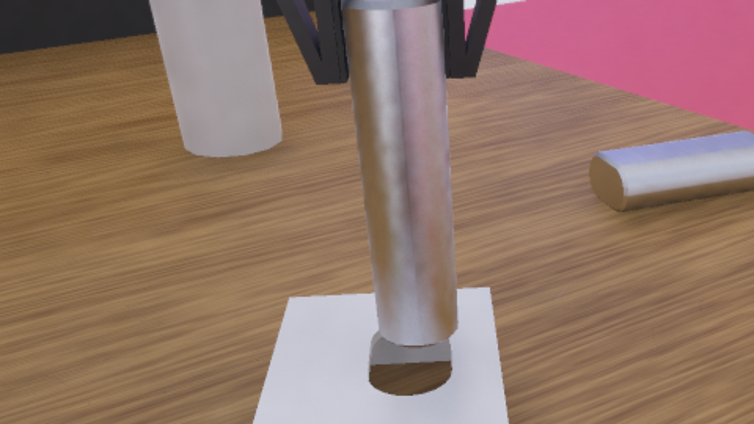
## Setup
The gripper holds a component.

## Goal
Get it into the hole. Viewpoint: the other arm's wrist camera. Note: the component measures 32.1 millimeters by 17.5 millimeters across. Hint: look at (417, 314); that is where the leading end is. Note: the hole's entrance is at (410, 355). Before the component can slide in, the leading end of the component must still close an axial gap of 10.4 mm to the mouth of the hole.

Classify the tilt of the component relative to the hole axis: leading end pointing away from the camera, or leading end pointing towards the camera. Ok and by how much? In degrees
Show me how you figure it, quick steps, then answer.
If it were straight, the component would be seen about 62° from end-on
It's seen about 62° from end-on
Its top leans 62 - 62 = 0°
Answer: 0 deg

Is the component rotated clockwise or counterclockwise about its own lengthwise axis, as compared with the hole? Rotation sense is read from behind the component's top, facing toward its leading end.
counterclockwise

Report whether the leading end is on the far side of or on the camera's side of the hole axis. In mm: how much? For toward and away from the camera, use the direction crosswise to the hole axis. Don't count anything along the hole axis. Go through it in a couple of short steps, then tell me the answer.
Leading end at (417, 314), hole at (410, 355)
Gap along the axis ≈ 10.4 mm
Pushed straight in, it lands at (420, 353)
Its miss has a component of 0.9 px away from the camera
Scale that way ≈ 2.2 px/mm
Offset = 0.9 / 2.2 = 0.4 mm
Answer: 0.4 mm to the far side

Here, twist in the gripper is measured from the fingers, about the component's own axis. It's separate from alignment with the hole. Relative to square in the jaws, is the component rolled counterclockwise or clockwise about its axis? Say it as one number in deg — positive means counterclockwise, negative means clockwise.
4
